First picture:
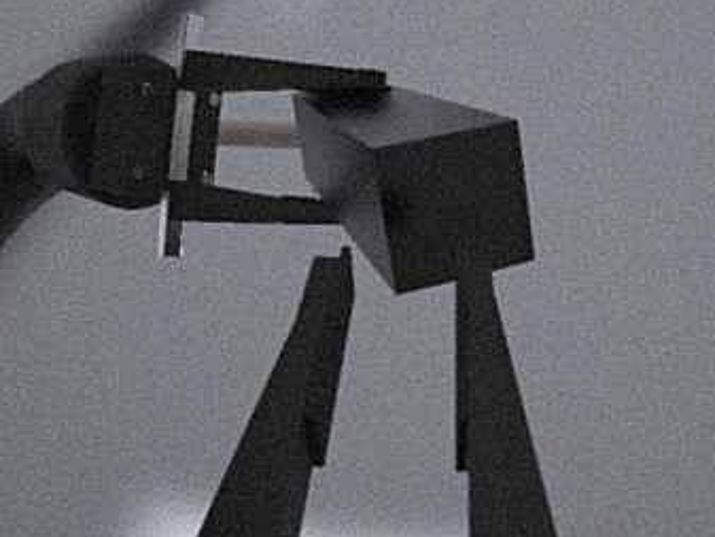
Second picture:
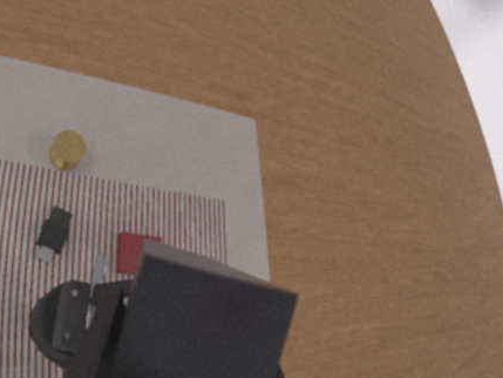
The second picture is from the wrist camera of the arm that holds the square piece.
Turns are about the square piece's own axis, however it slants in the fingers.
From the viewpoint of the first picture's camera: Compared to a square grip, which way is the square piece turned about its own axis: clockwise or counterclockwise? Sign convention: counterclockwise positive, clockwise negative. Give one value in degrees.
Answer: 16
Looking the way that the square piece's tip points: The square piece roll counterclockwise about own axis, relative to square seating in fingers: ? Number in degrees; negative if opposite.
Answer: -16
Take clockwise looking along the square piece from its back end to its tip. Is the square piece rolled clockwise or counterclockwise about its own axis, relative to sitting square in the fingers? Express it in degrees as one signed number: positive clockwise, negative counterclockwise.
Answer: 16
